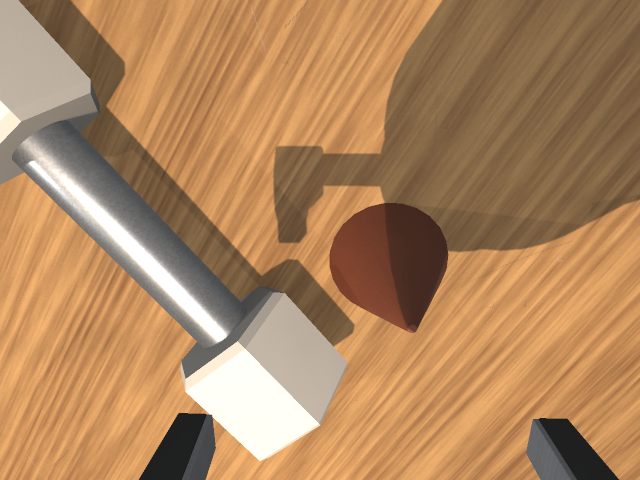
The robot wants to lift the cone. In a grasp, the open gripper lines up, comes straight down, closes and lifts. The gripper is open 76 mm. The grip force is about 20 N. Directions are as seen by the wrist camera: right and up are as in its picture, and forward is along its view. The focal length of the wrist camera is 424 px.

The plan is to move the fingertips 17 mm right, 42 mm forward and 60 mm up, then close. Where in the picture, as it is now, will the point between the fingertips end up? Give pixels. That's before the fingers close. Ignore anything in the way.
(407, 200)

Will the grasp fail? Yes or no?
Yes

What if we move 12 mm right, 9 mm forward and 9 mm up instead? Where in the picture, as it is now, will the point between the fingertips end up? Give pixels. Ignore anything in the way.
(411, 382)

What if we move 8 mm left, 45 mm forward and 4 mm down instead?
(331, 385)

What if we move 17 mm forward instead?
(363, 405)

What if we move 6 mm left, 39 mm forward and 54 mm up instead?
(339, 218)

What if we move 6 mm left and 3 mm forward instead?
(345, 428)

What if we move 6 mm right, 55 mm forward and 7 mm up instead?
(368, 347)

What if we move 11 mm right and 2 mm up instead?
(414, 423)
